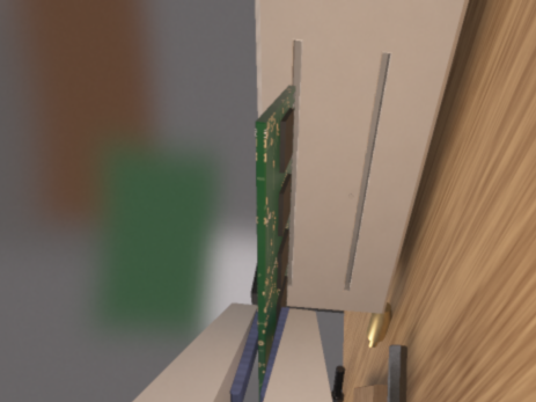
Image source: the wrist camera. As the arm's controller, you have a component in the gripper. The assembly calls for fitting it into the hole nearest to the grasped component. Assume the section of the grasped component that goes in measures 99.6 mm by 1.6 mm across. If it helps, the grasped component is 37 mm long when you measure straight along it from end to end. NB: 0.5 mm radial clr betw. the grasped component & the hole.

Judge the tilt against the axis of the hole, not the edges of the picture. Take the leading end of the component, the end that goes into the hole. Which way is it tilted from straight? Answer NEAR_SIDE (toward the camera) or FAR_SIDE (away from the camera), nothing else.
FAR_SIDE
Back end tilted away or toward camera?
toward
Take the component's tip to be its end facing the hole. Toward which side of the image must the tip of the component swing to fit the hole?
Left
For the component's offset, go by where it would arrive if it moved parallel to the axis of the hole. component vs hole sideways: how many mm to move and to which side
2.6 mm, left
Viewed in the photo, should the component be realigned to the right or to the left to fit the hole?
Left
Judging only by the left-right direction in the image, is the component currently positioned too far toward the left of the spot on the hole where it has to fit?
No
